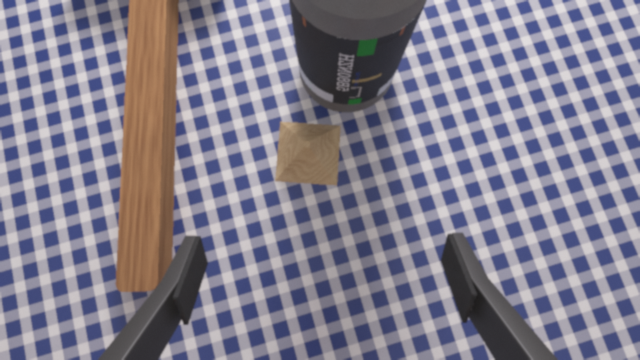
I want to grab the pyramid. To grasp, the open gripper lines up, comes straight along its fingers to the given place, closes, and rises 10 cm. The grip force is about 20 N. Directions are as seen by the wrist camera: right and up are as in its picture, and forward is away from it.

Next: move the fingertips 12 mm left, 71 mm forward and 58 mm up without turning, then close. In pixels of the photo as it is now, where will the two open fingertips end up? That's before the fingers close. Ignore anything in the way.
(220, 137) and (386, 135)

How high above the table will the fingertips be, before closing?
14 mm

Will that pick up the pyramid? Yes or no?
No

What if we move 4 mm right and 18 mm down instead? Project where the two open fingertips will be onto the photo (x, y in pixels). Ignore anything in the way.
(214, 289) and (453, 287)

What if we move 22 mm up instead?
(204, 200) and (443, 197)

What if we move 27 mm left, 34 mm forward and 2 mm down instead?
(174, 241) and (371, 239)

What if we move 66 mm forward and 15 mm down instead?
(238, 253) and (407, 251)

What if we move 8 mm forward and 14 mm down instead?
(210, 277) and (438, 274)

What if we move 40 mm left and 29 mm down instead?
(114, 315) and (352, 313)

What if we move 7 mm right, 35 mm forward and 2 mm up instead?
(238, 234) and (434, 232)
